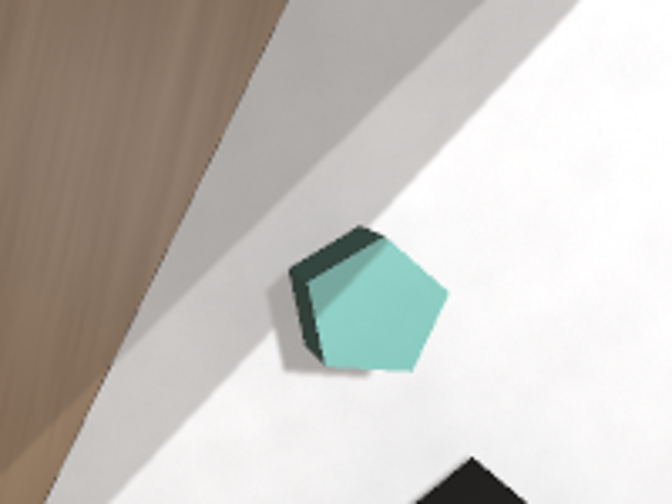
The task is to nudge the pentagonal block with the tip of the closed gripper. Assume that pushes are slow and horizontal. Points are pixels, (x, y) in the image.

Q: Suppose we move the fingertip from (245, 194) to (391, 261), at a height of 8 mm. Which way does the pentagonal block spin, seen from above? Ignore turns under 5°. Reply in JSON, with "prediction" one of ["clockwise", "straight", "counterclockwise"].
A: {"prediction": "clockwise"}
